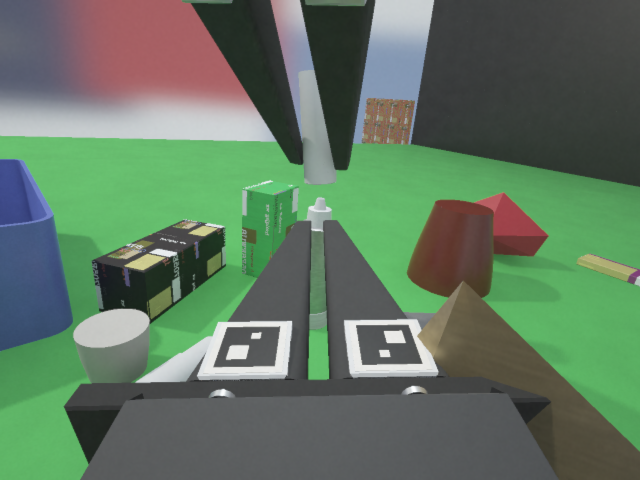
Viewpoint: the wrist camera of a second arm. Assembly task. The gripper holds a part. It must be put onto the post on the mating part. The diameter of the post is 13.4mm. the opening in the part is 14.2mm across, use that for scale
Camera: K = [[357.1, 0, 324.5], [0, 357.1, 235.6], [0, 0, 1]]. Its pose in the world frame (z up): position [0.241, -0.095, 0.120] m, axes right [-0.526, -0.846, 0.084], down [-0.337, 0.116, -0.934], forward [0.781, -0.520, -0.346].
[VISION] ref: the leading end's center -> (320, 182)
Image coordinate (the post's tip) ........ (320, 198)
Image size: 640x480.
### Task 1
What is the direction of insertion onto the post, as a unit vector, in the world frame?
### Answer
[0.00, 0.00, -1.00]
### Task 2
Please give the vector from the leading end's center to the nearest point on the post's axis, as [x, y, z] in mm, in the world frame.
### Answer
[-1.8, 0.2, 0.0]
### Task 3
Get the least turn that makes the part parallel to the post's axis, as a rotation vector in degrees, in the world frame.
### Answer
[5, -6, 0]
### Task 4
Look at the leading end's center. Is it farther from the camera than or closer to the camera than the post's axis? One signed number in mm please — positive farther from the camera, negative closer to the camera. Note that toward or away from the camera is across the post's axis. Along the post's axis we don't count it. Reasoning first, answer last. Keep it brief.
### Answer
Leading end at (320, 182), post at (320, 198)
Gap along the axis ≈ 8.2 mm
Pushed straight on, it lands at (319, 197)
Its miss has a component of 0.8 px farther from the camera
Scale that way ≈ 0.48 px/mm
Offset = 0.8 / 0.48 = 1.7 mm
Final answer: 1.7
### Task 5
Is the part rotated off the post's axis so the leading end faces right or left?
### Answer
Right
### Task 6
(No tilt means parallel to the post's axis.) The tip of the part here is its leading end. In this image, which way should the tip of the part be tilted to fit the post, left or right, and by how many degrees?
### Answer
Left, 7 degrees
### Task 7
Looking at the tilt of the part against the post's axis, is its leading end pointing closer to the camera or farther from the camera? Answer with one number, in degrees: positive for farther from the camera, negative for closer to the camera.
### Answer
-3
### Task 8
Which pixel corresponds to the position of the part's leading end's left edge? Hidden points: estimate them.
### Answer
(304, 182)
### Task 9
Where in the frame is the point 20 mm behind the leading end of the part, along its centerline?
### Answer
(318, 141)
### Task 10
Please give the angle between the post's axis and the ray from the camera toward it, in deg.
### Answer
76
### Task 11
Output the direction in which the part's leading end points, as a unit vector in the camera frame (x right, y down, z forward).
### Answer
[0.04, 0.95, 0.31]
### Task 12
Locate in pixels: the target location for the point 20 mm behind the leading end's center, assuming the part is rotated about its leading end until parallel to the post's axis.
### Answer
(323, 142)
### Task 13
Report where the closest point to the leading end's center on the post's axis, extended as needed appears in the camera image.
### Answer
(322, 182)
